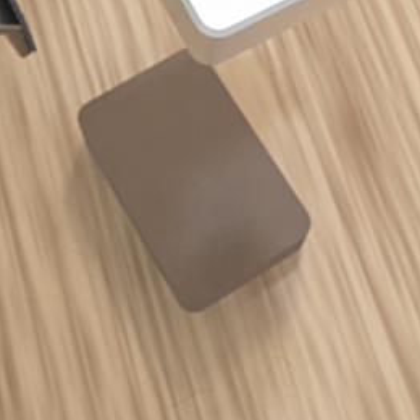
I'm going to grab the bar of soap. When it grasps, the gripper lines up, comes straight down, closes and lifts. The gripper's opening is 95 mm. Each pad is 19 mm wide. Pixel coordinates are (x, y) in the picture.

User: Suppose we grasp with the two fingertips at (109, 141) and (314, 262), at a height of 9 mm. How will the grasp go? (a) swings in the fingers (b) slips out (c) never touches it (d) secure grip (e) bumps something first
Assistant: e
